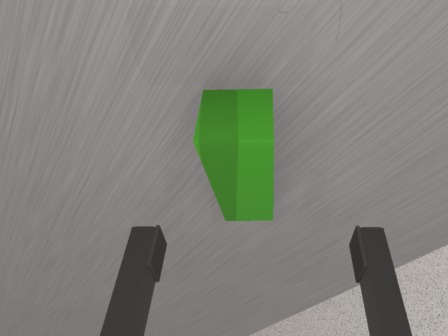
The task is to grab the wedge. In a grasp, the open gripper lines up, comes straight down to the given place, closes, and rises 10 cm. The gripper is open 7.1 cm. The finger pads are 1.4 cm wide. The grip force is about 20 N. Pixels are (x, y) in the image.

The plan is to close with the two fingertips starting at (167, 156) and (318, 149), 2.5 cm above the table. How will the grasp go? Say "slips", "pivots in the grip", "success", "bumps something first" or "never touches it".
success
